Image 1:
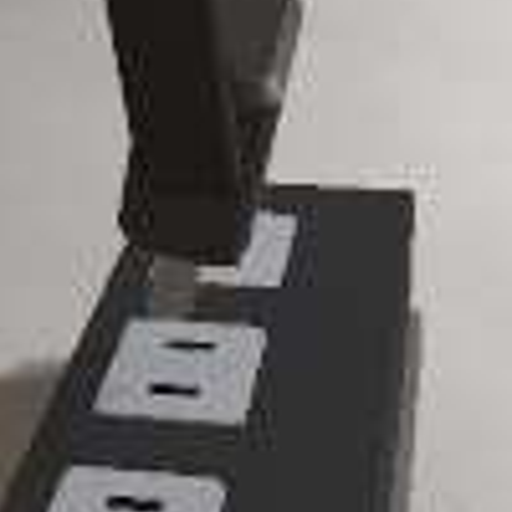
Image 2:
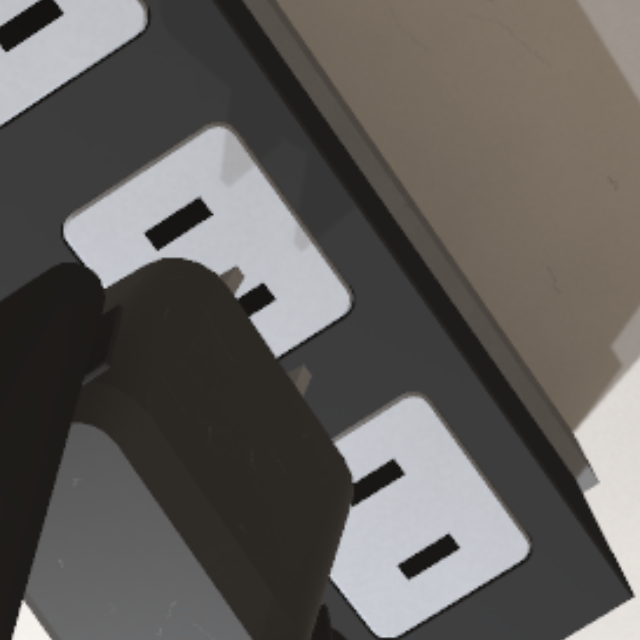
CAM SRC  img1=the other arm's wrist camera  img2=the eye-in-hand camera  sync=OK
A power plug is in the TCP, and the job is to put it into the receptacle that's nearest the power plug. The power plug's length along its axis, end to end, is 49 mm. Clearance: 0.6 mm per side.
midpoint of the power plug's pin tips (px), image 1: x=175, y=288
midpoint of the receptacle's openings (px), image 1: x=182, y=367
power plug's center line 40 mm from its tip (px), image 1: x=218, y=73
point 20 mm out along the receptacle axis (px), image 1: x=178, y=249
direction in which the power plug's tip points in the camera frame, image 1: [-0.14, 0.77, 0.62]
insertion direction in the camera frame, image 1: [0.03, 0.91, 0.41]
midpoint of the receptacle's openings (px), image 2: x=210, y=266
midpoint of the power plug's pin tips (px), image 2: x=250, y=332
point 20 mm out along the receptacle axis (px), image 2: x=222, y=351
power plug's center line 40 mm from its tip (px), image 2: x=147, y=527
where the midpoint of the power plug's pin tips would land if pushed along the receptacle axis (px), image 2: x=242, y=287
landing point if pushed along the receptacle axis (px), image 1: x=177, y=352

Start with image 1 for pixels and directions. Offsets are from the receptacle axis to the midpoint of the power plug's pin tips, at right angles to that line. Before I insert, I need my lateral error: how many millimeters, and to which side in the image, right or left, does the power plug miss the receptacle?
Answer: 1 mm, left

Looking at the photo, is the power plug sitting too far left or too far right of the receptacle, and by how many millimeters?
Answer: Too far left, 1 mm

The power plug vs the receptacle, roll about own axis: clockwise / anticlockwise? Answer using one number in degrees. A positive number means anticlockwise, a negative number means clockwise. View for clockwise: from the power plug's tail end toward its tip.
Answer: +1

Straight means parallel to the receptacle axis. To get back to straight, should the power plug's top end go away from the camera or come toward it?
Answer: Away

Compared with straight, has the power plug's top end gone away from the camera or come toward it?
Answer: Toward

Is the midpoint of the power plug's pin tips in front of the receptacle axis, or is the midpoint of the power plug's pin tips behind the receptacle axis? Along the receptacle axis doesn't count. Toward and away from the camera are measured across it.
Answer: behind

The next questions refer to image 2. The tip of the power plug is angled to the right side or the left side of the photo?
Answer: It is angled to the right side.

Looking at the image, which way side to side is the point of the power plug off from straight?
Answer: Right
